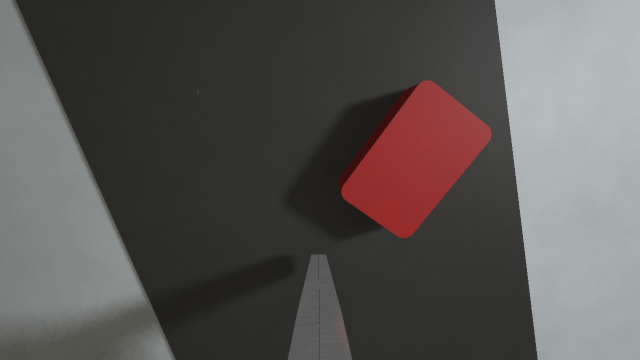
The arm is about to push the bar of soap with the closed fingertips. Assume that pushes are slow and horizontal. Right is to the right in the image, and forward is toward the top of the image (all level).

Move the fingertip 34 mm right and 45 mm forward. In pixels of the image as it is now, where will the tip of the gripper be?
[372, 196]

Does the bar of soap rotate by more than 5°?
No.
